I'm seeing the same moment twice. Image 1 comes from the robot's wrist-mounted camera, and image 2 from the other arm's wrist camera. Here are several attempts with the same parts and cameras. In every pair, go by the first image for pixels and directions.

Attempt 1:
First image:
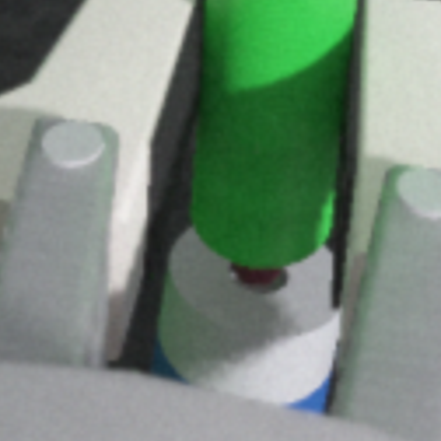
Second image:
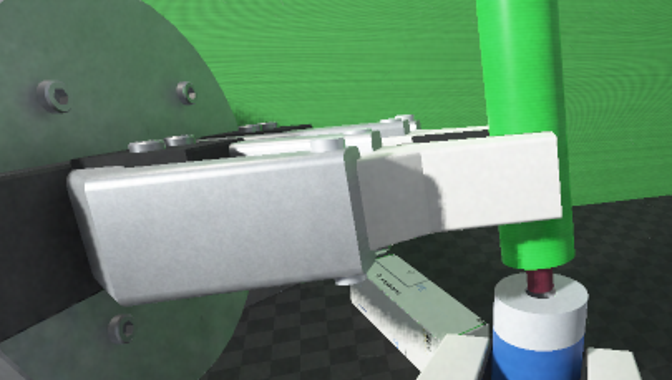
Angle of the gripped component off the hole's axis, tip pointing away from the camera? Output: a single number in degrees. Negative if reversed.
+8

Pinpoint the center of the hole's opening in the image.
(258, 271)

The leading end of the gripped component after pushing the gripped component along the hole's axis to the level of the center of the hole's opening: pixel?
(255, 271)

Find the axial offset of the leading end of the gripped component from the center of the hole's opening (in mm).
1

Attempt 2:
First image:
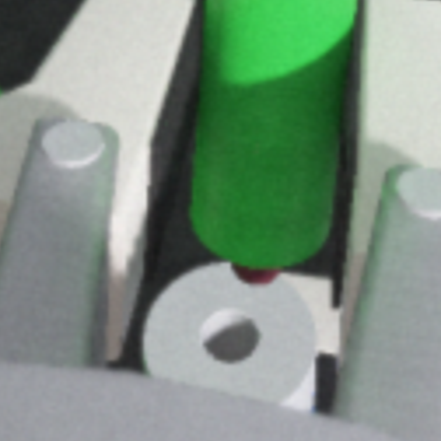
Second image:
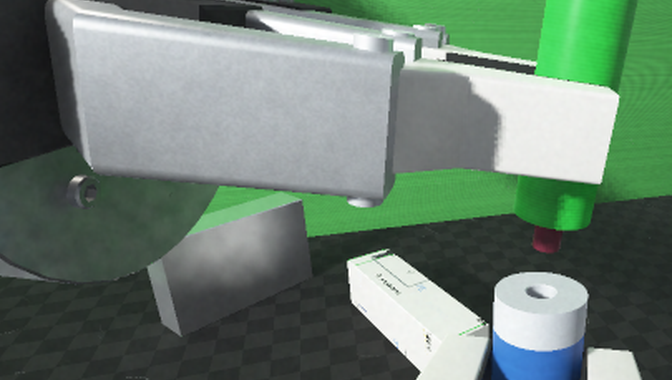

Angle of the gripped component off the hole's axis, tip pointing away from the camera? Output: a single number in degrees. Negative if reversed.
-6

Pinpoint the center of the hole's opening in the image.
(230, 335)

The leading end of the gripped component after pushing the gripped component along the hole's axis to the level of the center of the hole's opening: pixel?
(255, 338)

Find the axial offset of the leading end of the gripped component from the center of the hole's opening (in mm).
11

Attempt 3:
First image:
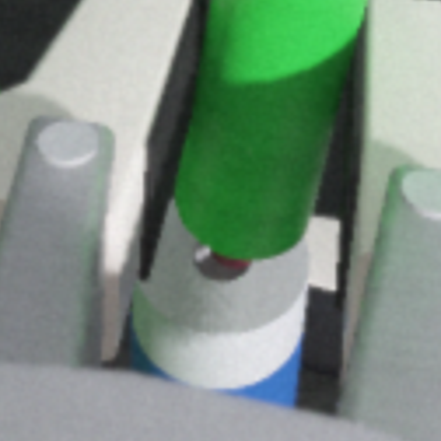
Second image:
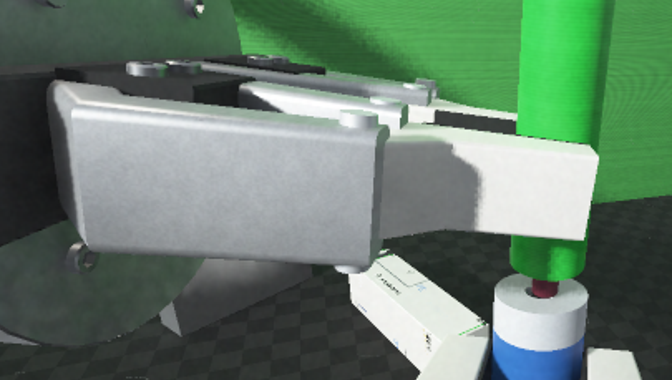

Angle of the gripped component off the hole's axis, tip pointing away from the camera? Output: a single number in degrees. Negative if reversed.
0

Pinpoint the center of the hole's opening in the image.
(222, 255)

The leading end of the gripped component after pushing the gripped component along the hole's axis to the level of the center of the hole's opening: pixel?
(232, 252)

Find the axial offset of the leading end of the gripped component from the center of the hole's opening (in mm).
1
